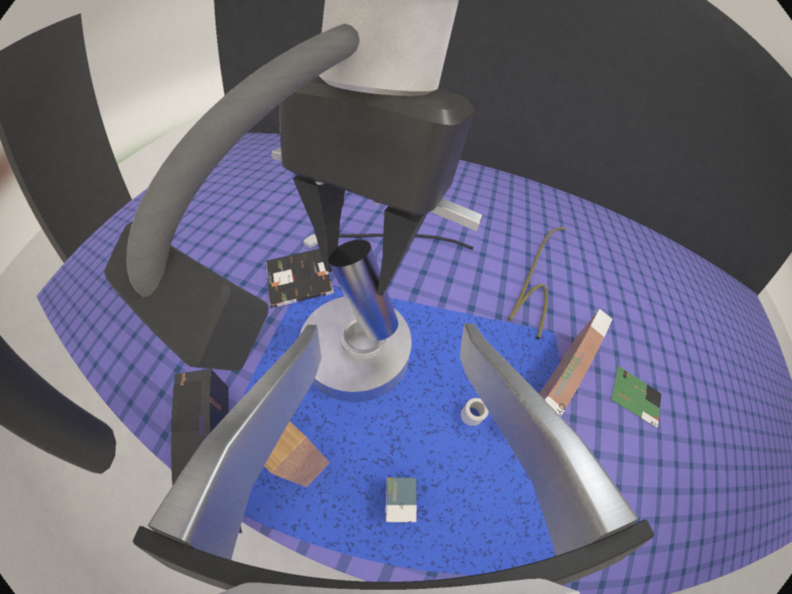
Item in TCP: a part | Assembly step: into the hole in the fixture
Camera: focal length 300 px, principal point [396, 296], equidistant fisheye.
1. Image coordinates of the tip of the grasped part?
[380, 326]
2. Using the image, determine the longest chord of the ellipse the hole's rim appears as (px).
34 px
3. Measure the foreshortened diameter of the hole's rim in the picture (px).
29 px
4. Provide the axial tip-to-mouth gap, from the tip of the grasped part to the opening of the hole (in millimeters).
25.4 mm
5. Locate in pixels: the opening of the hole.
[363, 333]
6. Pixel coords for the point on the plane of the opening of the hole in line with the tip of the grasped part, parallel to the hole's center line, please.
[380, 342]
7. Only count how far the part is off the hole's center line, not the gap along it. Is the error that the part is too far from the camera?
No
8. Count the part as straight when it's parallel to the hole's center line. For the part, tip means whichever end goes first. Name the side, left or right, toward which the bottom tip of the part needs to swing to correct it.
left
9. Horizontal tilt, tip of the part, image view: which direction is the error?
Right
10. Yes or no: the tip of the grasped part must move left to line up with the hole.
yes
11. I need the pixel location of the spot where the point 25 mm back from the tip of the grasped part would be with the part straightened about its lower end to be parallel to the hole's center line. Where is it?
[381, 308]
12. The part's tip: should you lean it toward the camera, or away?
away
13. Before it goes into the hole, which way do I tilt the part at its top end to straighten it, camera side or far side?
Camera side
